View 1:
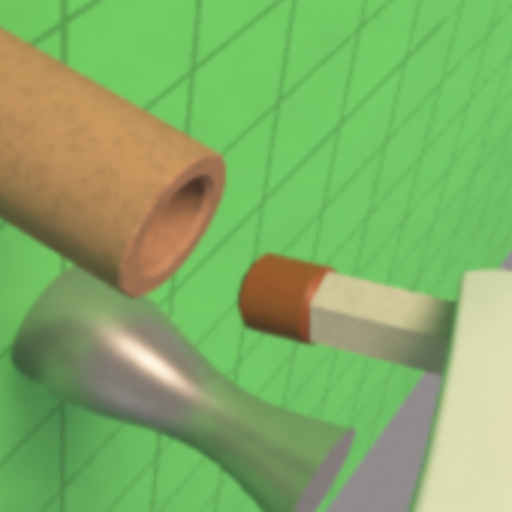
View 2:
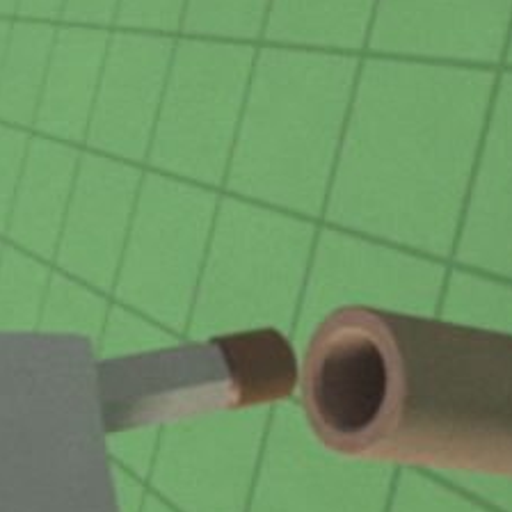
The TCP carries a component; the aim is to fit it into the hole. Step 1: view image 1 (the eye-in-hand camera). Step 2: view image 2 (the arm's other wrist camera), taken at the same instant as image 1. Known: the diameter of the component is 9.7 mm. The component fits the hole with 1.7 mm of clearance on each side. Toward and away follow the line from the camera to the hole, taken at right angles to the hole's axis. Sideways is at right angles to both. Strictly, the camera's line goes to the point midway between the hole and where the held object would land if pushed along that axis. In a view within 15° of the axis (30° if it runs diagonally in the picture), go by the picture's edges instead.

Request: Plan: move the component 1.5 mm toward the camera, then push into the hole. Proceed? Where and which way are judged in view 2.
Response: Not yet. That move goes the wrong way. Tilt the component's rear end 17 deg up in the image and 9 deg toward the camera, pivoting on its leading end. Move the component 1.5 mm away from the camera. Then slide it straight in.
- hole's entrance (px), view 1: (177, 225)
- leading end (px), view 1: (255, 289)
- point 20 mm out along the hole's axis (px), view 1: (307, 304)
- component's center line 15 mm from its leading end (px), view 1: (361, 316)
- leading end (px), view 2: (282, 361)
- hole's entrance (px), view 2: (348, 379)
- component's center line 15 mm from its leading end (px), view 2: (182, 380)
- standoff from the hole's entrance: 13.1 mm
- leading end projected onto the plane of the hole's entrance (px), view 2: (356, 373)
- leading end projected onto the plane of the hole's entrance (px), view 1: (170, 238)
